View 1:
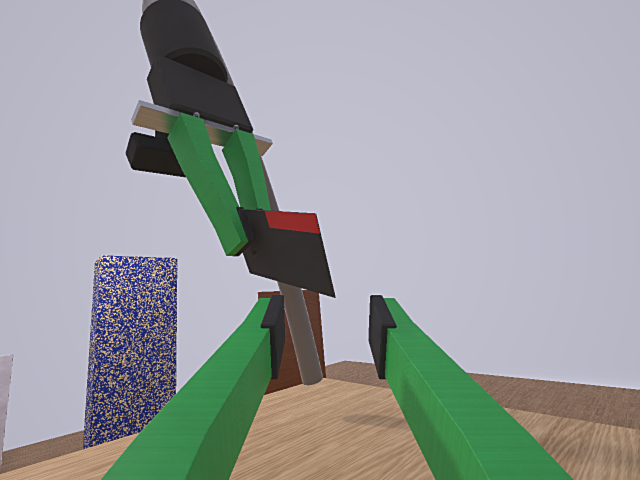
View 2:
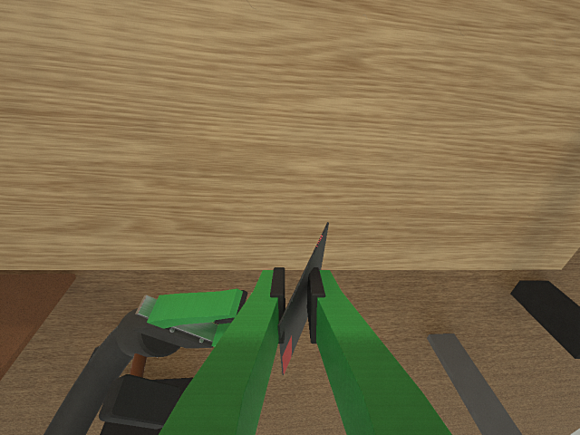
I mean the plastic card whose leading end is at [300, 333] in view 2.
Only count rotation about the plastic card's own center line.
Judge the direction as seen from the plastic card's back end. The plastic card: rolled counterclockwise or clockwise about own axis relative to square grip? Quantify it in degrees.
25° clockwise
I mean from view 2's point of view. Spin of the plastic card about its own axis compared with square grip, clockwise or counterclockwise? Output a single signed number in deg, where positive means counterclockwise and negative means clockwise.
-25
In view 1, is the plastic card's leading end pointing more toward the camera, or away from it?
Toward
